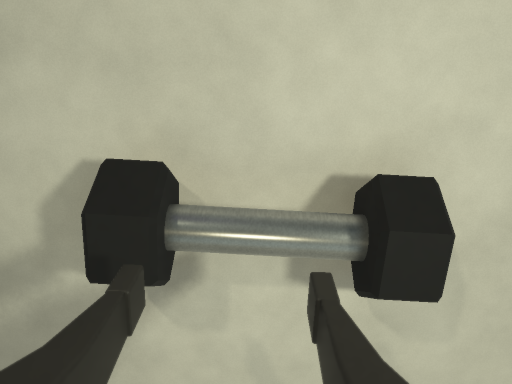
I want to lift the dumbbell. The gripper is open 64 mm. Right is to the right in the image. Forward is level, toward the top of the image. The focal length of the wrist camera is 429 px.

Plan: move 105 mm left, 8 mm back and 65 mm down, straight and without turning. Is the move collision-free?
No.
